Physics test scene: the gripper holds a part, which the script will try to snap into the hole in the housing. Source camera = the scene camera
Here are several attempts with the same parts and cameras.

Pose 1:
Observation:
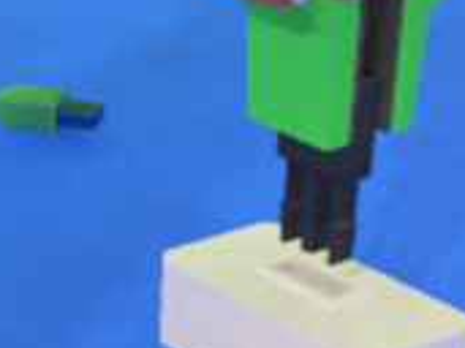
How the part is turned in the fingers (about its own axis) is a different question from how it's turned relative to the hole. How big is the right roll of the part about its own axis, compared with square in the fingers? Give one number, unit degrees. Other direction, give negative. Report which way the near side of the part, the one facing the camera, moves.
0
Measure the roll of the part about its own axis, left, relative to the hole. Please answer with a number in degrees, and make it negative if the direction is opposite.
0
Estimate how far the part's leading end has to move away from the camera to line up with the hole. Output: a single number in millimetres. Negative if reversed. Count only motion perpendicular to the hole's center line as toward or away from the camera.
0
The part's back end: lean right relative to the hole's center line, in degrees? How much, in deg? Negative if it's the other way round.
0
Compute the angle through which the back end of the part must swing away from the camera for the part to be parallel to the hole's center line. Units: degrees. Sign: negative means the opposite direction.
0
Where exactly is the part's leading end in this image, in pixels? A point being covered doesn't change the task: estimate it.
(315, 250)
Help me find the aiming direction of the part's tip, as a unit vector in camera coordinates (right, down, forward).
[-0.04, 0.86, 0.50]

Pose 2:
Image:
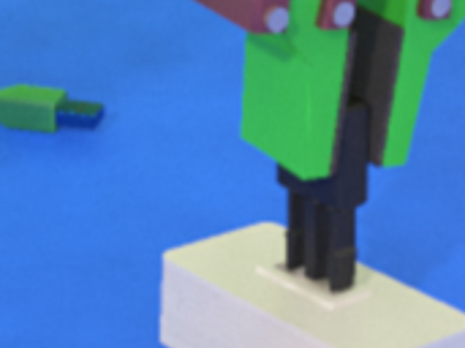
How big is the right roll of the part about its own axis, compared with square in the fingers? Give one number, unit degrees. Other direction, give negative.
4
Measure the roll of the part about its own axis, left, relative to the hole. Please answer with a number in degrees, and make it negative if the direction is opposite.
5
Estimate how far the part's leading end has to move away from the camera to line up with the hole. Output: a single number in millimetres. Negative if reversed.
1
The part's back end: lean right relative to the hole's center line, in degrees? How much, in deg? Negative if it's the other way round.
-4
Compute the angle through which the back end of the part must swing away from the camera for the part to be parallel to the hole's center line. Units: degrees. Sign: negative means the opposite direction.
0
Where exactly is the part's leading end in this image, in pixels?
(320, 277)
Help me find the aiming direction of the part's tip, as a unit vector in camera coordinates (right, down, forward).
[0.02, 0.87, 0.49]

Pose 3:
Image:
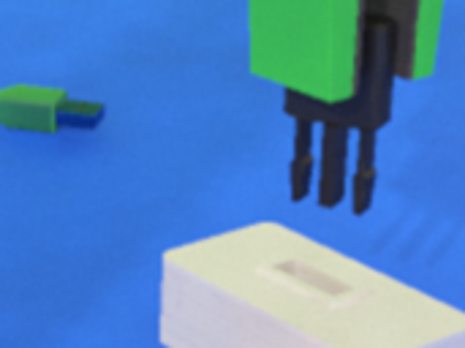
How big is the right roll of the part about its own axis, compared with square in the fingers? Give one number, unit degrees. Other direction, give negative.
21
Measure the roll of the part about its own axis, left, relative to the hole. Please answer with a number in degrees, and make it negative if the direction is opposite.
-21
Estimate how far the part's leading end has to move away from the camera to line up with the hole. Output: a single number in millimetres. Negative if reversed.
-4
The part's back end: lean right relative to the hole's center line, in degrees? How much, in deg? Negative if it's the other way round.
-1
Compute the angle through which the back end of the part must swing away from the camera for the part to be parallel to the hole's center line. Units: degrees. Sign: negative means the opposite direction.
0
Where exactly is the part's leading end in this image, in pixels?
(330, 204)
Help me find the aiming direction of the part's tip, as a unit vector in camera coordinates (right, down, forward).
[-0.02, 0.87, 0.49]

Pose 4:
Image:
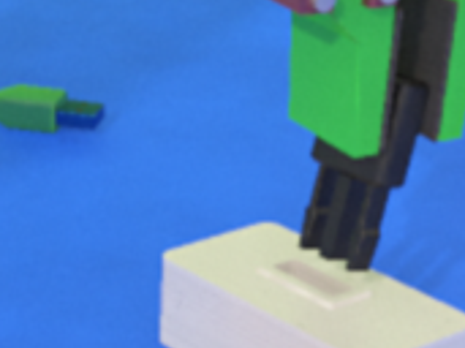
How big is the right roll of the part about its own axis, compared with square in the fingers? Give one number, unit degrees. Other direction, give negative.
9
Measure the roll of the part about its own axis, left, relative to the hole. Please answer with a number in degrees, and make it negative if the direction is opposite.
1
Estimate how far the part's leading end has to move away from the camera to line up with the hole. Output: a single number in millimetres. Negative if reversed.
2
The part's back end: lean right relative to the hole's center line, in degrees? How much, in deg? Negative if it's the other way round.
9
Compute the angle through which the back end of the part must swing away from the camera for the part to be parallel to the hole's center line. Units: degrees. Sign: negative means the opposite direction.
-11
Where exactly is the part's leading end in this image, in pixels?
(332, 259)
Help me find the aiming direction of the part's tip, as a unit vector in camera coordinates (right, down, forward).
[-0.22, 0.92, 0.33]

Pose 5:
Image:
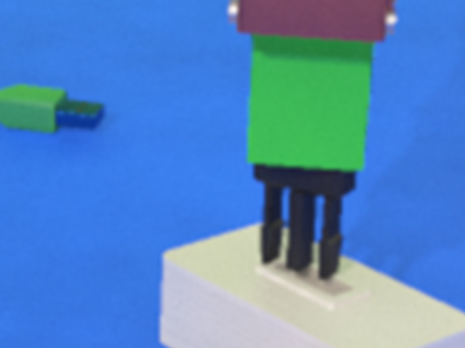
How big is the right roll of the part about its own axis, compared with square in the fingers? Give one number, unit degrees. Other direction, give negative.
-26
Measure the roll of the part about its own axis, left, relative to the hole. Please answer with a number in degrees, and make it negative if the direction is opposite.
-17
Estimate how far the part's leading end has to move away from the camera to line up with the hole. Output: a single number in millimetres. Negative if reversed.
-4
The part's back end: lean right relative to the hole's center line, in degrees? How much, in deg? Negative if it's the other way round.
-2
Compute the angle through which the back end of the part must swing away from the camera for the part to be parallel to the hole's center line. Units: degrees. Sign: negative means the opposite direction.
-1
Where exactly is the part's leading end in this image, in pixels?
(299, 267)
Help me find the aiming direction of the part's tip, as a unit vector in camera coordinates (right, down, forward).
[-0.02, 0.87, 0.49]

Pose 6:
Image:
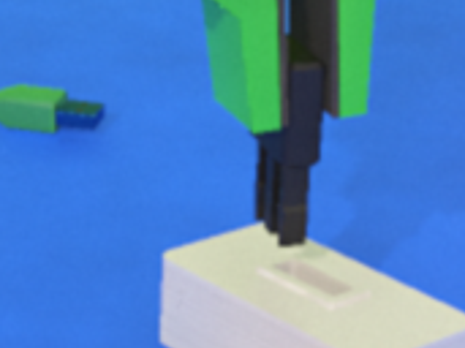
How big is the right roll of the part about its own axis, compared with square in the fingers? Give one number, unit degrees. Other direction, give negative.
0
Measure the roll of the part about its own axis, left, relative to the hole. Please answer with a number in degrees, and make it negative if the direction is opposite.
21
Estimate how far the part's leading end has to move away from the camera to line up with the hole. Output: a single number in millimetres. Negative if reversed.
-8
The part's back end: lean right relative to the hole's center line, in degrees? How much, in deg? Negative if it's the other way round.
-1
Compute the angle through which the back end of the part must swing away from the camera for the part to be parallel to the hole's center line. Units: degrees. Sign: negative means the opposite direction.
1
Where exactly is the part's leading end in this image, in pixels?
(279, 231)
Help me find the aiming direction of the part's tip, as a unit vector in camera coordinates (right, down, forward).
[-0.02, 0.86, 0.51]

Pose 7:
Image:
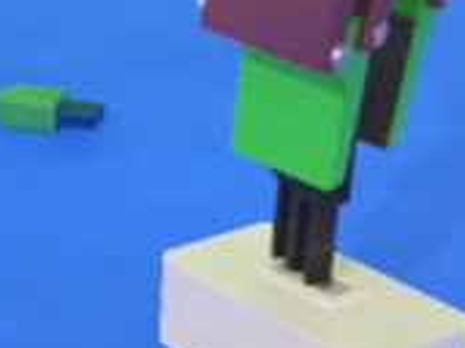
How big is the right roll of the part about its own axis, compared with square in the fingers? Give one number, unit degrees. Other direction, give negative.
-31
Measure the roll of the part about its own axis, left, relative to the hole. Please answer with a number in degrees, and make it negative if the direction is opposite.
14
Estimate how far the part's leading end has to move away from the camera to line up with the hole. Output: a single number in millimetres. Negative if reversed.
-3
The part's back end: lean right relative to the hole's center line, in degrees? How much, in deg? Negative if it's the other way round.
1
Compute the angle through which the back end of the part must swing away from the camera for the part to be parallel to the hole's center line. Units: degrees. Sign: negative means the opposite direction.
1
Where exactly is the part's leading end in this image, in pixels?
(299, 269)
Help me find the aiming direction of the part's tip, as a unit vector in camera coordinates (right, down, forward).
[-0.06, 0.85, 0.52]

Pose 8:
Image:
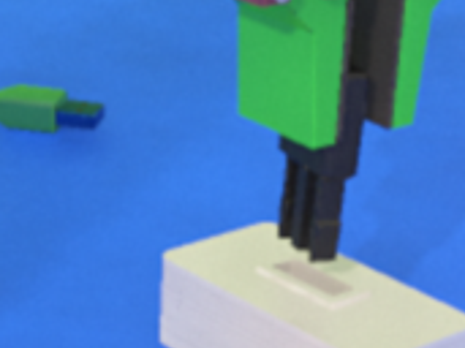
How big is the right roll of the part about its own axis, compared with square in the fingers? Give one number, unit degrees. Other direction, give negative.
-14
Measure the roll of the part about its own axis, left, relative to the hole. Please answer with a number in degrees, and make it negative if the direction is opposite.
16
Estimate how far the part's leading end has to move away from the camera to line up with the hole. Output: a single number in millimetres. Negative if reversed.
-2
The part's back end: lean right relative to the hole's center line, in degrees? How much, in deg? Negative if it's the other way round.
2
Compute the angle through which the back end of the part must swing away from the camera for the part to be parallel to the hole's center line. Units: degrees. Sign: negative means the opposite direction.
-4
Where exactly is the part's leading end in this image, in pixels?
(305, 248)
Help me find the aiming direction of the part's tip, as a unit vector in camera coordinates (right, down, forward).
[-0.09, 0.89, 0.44]
